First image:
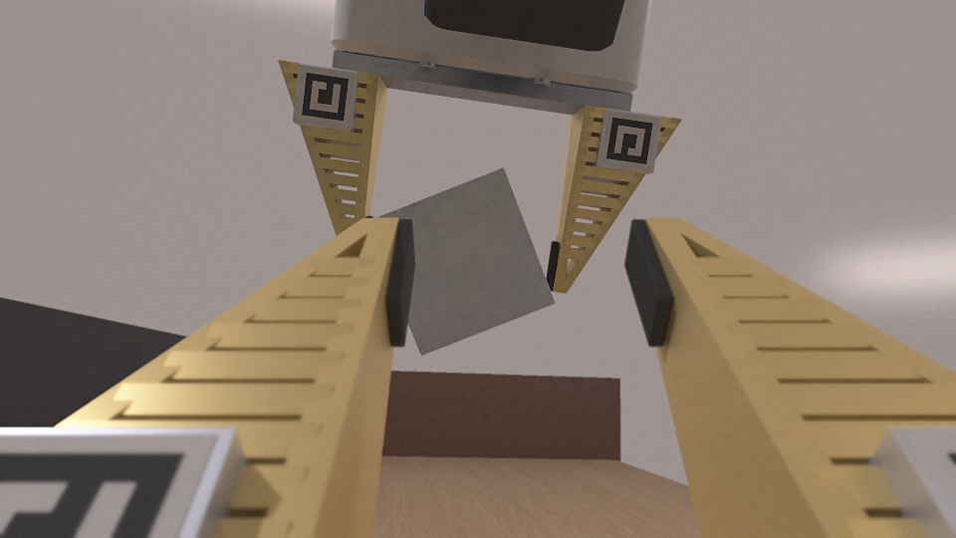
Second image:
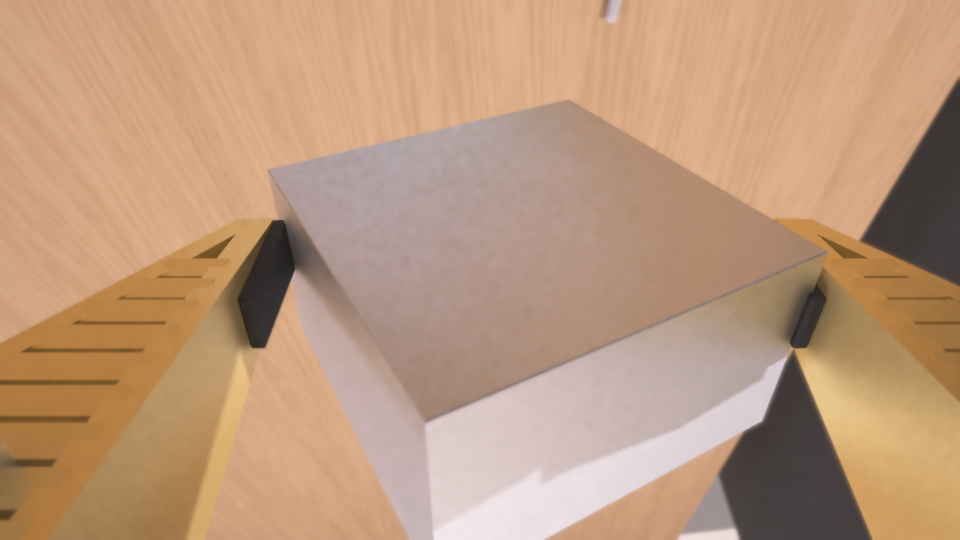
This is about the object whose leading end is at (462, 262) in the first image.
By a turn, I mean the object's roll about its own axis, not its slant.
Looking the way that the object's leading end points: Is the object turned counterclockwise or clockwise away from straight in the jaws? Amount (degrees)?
clockwise, 29°
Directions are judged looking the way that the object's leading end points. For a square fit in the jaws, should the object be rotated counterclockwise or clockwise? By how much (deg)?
counterclockwise, 29°
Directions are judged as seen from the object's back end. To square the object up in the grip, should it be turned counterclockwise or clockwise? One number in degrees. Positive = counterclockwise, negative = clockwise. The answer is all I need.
29
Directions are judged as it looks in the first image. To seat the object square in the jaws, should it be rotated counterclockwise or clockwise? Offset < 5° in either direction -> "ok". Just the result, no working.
clockwise
